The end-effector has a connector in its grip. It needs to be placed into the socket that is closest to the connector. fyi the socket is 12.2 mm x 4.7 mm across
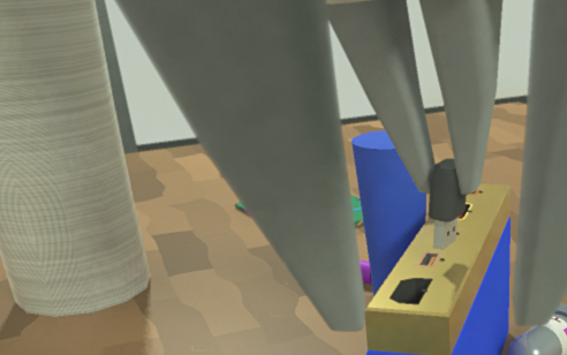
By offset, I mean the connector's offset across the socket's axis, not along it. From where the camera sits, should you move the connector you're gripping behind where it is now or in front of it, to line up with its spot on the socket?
Behind

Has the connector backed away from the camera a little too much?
No

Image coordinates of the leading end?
(444, 244)

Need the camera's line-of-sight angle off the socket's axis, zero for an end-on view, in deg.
68

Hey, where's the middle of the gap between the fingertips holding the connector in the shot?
(450, 189)

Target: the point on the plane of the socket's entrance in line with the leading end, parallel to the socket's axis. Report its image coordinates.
(444, 261)

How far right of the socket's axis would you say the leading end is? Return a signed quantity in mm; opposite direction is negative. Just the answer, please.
6

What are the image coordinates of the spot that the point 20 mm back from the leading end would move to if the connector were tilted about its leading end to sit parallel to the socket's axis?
(443, 193)

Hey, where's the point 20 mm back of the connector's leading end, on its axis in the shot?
(448, 193)

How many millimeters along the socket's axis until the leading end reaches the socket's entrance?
7 mm

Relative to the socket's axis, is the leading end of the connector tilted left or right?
Left

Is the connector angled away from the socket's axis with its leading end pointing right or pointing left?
Left

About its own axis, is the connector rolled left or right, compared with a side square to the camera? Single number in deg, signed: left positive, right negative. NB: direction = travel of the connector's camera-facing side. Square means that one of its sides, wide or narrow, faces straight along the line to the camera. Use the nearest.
22

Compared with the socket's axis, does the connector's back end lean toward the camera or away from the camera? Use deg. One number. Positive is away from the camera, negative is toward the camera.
-1

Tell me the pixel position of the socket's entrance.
(429, 259)
